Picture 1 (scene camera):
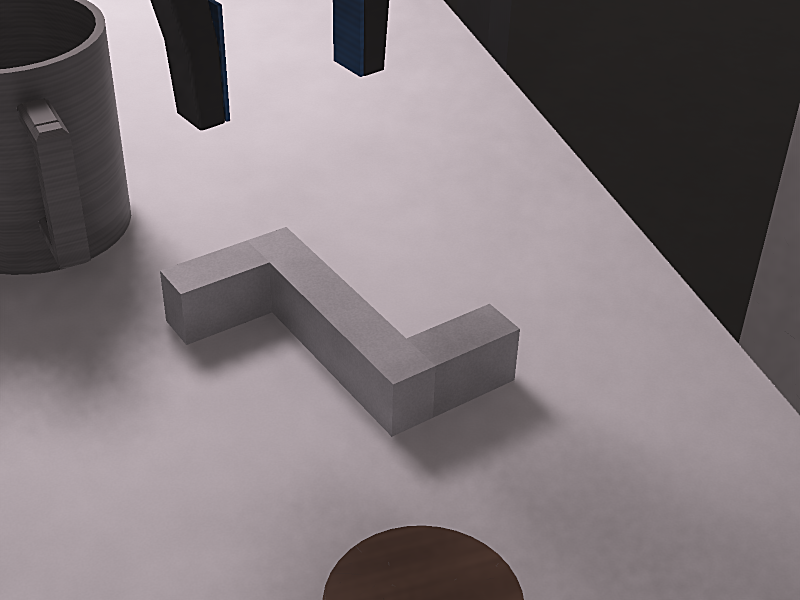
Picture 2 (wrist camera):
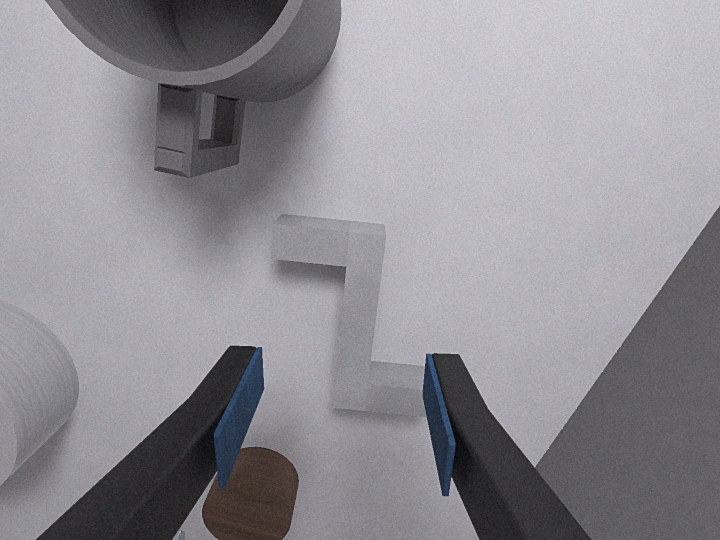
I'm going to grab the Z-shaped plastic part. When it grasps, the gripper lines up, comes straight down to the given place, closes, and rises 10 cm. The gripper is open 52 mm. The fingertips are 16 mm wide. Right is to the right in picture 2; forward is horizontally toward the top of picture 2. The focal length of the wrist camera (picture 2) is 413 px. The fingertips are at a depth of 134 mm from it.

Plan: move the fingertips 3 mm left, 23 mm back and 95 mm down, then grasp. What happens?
It's held firmly, and lifts cleanly.

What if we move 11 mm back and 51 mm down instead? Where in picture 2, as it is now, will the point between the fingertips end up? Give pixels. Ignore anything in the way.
(351, 328)

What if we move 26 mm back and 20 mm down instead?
(347, 400)
